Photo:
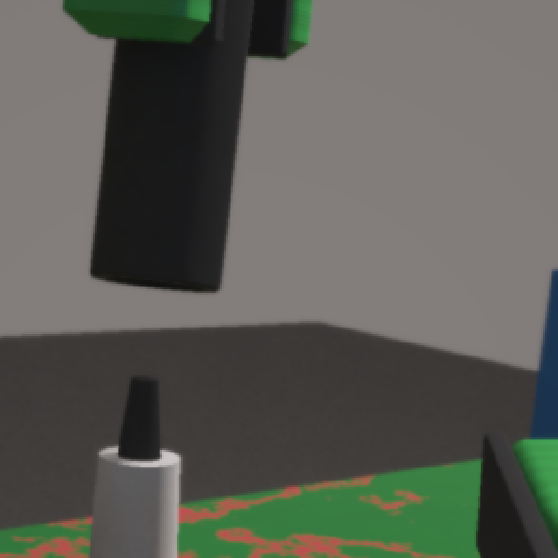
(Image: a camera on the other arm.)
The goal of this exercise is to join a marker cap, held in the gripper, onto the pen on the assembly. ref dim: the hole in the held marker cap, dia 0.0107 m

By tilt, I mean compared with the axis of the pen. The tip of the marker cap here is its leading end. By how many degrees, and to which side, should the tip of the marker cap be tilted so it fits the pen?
2.7° to the right
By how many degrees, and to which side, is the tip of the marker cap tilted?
2.7° to the left
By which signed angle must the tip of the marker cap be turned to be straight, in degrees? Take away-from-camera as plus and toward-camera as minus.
+11.0°
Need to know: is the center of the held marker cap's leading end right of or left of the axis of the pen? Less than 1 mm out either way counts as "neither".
neither
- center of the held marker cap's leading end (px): (155, 284)
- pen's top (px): (144, 378)
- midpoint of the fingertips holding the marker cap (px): (194, 47)
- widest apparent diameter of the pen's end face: 27 px
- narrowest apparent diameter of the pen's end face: 5 px
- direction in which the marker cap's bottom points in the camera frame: [-0.11, 0.99, 0.05]
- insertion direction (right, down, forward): [-0.08, 0.97, 0.24]
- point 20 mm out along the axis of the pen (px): (156, 187)
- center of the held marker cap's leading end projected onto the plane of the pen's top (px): (149, 374)
